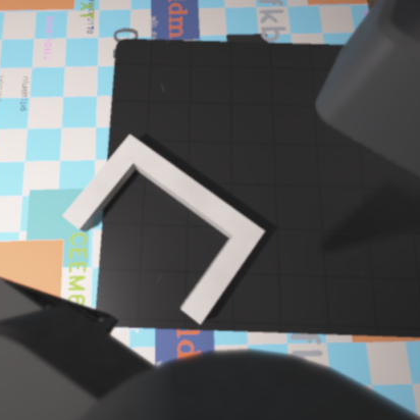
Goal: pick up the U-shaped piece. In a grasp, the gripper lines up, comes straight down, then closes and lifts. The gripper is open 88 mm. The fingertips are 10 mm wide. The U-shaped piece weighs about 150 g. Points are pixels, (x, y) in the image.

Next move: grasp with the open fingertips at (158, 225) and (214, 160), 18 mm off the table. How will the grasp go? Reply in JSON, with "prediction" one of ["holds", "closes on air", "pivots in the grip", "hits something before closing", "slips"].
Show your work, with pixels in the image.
Way in: clear.
The fingers overlap it by 4 mm from their tips.
Width at the pads: 22 mm
Once gripped, the pads press on it head-on.
Weight: about 150 g
Center of mass: (172, 212), 27 mm horizontally from the middle of where it's gripped
The pads can hold that.
Answer: {"prediction": "holds"}
